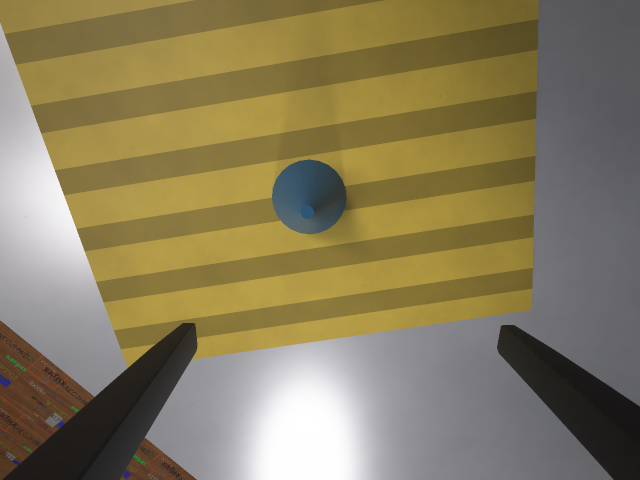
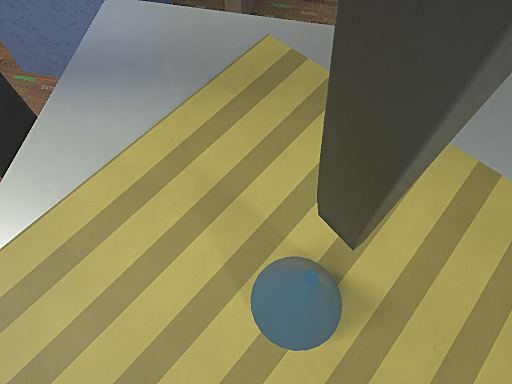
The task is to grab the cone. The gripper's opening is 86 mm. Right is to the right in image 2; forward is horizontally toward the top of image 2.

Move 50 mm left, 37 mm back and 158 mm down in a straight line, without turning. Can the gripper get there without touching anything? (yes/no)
no
